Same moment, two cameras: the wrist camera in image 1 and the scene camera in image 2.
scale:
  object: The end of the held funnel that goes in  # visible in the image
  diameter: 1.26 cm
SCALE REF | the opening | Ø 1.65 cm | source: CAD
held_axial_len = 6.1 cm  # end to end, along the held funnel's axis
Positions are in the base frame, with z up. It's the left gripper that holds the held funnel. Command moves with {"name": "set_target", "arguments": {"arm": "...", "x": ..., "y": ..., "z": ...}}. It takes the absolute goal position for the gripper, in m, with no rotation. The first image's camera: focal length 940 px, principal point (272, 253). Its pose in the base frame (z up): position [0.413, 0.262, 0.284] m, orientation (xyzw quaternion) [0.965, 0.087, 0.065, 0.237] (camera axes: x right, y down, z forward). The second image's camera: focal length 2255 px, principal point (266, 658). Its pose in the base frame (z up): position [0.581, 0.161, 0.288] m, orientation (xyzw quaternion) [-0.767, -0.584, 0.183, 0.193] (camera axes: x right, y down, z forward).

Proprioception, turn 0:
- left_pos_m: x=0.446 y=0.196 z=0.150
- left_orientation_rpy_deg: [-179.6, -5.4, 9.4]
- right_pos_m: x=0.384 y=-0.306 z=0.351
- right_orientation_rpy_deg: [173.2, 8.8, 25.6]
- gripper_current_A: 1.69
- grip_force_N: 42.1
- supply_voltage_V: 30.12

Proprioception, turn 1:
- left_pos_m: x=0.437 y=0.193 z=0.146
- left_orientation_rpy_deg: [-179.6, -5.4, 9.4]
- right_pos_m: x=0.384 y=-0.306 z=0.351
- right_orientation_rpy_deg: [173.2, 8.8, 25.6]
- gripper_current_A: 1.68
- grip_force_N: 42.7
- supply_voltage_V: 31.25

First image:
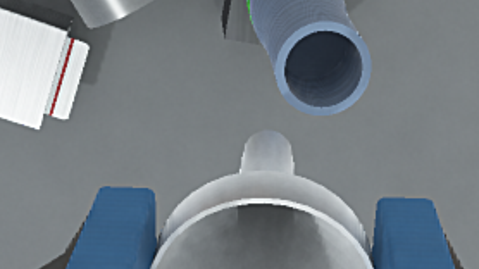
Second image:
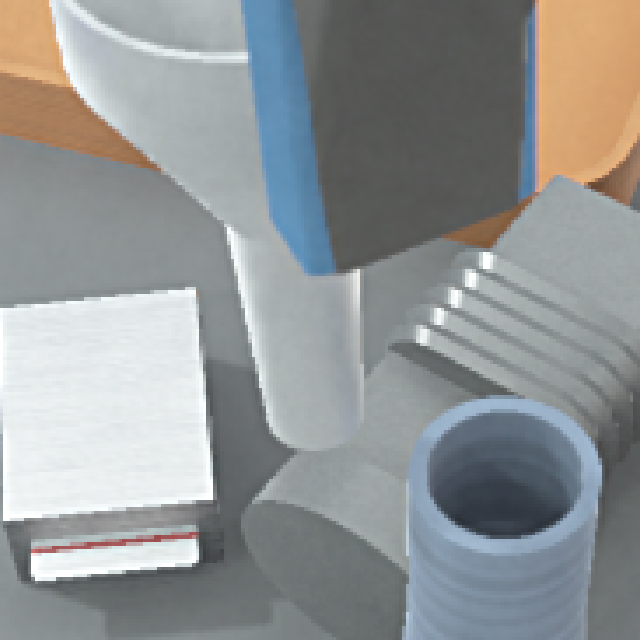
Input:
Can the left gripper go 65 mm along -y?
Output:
{"name": "set_target", "arguments": {"arm": "left", "x": 0.437, "y": 0.128, "z": 0.146}}
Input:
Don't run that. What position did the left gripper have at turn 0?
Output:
x=0.446 y=0.196 z=0.150
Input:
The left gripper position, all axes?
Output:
x=0.437 y=0.193 z=0.146
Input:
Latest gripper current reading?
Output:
1.68 A
